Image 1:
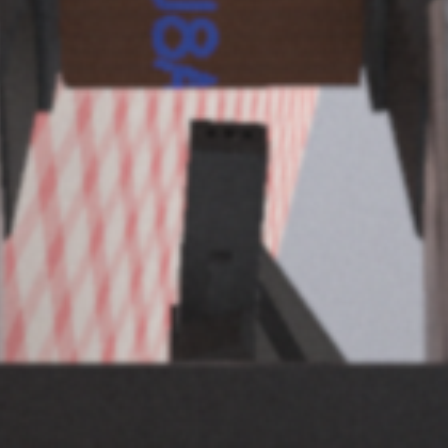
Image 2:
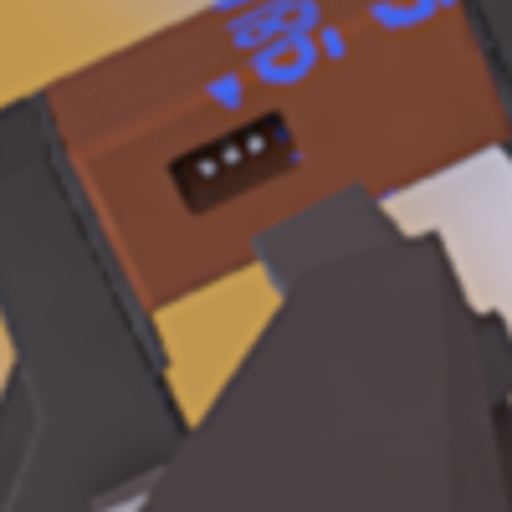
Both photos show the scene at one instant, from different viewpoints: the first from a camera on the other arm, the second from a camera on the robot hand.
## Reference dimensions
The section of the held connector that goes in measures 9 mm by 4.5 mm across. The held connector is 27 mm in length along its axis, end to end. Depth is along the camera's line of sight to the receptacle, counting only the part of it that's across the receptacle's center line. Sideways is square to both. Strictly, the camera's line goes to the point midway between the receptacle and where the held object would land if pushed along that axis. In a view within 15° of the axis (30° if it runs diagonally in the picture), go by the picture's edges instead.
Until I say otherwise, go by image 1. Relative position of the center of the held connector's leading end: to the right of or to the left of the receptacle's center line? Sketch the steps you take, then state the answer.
Tip at (229, 134), receptacle at (252, 36)
Gap along the axis ≈ 9.3 mm
Pushed straight in, it lands at (228, 59)
Its miss has a component of 24.0 px to the left
Scale that way ≈ 8.96 px/mm
Offset = 24.0 / 8.96 = 2.7 mm
Answer: left
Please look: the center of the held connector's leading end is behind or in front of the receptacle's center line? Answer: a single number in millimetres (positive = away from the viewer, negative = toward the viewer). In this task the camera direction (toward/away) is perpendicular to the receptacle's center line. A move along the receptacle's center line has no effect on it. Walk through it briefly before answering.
Image 1: tip at (229, 134), receptacle at (252, 36)
Image 2: tip at (315, 233), receptacle at (235, 163)
Let g be the gap along the axis, d the offset away from image 1's camera, and s the offset to the right in image 1
s ≈ -2.7 mm
In image 1 it looks 9.6 mm out along the axis: 0.78 g - 0.62 d - 0.01 s = 9.6
In image 2 it looks 7.2 mm out along the axis: 0.4 g - 0.91 d - 0.02 s = 7.2
Solving: g = 9.3 mm, d = -3.8 mm
Answer: -3.8
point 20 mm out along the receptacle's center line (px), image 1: (253, 189)
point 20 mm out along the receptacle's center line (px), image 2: (293, 269)
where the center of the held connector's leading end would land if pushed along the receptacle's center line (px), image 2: (287, 186)
